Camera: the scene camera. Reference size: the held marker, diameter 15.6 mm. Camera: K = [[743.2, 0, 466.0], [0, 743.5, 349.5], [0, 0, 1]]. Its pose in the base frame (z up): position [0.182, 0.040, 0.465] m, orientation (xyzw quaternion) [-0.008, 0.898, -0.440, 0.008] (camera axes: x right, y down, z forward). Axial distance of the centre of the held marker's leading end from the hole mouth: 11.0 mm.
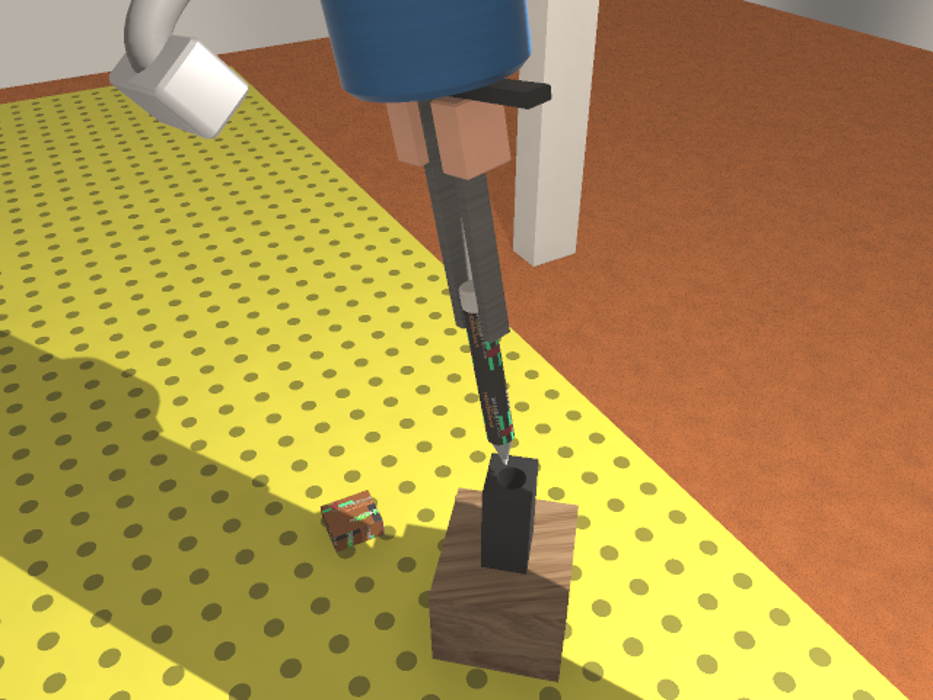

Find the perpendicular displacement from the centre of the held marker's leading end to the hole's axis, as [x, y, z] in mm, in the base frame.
[-3.8, 0.7, 0.0]

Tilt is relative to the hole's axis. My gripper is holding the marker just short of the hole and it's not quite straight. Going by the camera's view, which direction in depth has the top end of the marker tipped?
Away from the camera

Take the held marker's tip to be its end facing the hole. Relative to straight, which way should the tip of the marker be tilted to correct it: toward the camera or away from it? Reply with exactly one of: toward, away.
away

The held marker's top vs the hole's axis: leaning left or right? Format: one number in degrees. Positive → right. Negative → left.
-9.1

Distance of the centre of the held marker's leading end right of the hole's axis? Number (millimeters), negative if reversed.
-3.8

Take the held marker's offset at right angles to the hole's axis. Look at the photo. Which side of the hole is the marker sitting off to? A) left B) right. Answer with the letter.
A

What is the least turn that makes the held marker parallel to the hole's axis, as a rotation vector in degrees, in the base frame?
[-4, -9, 0]

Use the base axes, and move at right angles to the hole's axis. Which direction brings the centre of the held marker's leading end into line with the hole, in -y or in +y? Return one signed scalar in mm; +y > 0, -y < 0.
0.7

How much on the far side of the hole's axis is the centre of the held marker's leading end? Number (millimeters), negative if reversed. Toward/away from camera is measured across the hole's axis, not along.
0.5

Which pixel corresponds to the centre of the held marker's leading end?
(505, 463)

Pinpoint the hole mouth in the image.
(511, 477)

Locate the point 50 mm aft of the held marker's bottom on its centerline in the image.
(493, 395)

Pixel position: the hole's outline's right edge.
(526, 478)

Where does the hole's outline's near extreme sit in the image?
(511, 489)

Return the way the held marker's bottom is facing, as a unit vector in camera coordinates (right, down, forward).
[0.16, 0.82, 0.54]

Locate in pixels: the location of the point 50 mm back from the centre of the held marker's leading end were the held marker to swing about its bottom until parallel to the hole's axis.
(508, 399)

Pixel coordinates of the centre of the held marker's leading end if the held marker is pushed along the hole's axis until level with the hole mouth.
(505, 476)
